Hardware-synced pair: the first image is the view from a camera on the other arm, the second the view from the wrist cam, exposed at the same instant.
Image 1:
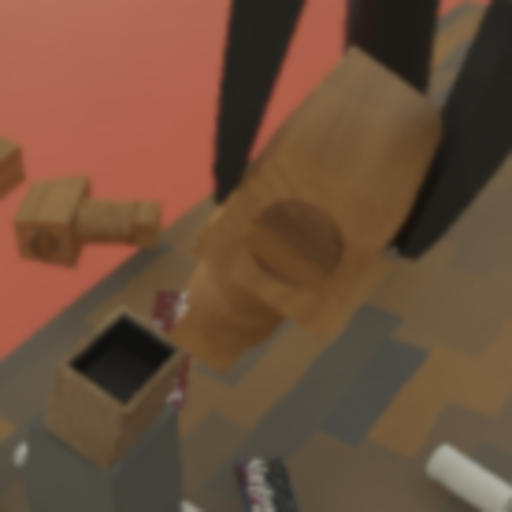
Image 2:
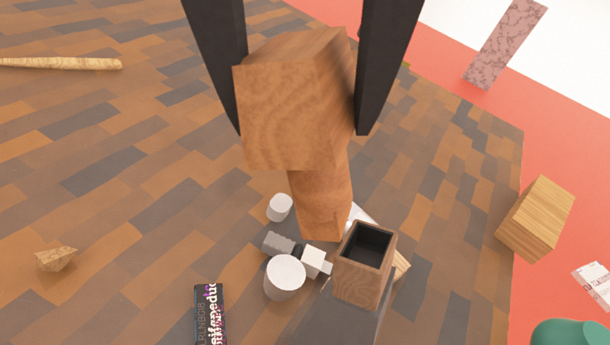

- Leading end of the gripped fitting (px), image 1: x=212, y=328
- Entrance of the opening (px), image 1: x=124, y=356
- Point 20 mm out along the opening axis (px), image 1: x=140, y=304
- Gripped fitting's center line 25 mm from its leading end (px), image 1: x=260, y=268
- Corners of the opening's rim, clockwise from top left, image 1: x=70, y=364, x=124, y=314, x=175, y=349, x=124, y=402
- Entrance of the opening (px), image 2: x=367, y=243
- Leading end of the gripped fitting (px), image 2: x=328, y=223
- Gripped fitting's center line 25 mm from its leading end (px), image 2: x=318, y=172
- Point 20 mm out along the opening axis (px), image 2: x=372, y=209
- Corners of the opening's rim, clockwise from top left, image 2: x=358, y=222, x=391, y=233, x=377, y=267, x=341, y=254
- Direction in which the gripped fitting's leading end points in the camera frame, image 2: [0.18, 0.84, 0.51]
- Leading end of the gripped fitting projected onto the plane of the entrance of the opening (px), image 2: x=327, y=248
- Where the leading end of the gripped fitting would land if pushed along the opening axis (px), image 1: x=197, y=366
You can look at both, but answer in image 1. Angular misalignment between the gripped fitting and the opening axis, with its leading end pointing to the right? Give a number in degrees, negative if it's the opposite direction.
-11
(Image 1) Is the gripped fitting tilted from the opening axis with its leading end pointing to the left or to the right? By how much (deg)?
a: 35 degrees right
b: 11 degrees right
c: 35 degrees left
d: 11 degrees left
d
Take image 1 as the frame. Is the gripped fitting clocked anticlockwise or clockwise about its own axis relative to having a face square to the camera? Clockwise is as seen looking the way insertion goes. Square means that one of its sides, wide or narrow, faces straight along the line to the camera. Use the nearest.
Anticlockwise
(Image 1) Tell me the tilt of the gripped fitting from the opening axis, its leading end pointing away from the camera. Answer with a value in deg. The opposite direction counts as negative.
2
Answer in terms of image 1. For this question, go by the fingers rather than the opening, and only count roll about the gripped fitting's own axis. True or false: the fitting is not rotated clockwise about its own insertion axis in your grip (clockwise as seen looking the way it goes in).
False
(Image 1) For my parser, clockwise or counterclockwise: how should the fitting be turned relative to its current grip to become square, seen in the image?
counterclockwise
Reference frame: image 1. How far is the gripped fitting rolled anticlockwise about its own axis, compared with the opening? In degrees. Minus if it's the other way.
9
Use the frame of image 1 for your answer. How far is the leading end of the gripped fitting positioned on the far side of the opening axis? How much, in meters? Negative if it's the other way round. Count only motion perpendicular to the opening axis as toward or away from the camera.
0.0052
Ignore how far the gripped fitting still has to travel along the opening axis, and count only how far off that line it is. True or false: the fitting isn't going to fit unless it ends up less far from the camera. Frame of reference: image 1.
True
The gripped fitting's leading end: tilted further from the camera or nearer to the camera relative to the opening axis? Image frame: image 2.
Nearer
